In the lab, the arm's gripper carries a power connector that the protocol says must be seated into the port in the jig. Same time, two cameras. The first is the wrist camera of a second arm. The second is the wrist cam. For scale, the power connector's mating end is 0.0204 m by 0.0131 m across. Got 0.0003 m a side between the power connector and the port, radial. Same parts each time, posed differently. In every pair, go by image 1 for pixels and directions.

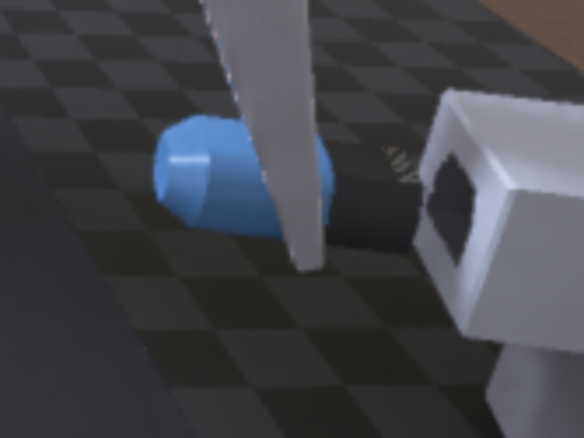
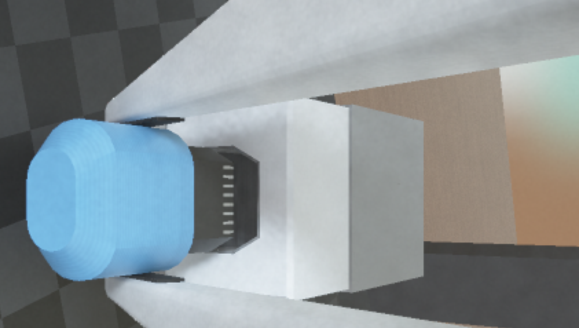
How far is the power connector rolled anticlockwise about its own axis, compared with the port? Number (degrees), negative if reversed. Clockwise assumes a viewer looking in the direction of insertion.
0
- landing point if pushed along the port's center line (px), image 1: [452, 203]

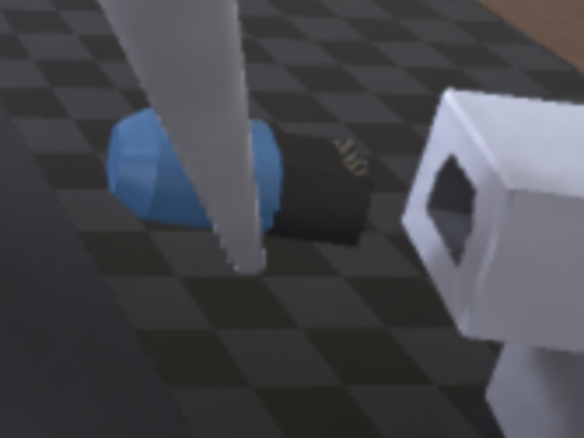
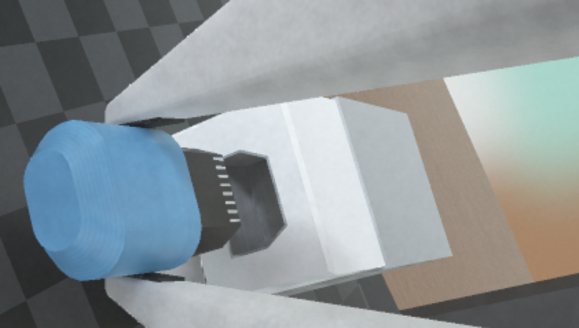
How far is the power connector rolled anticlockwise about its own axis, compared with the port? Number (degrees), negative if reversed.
0
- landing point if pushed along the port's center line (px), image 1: [452, 202]
